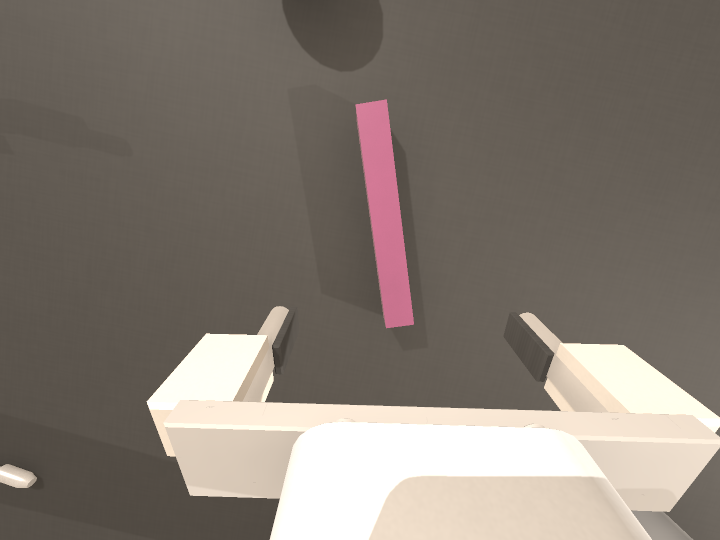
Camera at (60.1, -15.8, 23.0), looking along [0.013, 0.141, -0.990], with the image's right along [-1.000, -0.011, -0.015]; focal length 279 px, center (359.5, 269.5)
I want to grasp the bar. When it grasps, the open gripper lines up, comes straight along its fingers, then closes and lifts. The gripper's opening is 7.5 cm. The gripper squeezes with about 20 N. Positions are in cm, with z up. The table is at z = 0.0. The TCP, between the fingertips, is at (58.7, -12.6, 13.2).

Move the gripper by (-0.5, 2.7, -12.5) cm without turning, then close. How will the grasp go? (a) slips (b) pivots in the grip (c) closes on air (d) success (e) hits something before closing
d

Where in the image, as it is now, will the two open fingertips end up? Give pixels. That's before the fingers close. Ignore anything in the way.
(341, 303) and (432, 305)

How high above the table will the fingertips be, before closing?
0.7 cm

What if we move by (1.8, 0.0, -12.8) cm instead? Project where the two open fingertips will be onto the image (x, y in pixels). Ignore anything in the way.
(312, 269) and (404, 271)

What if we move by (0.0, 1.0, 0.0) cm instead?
(299, 344) and (503, 349)
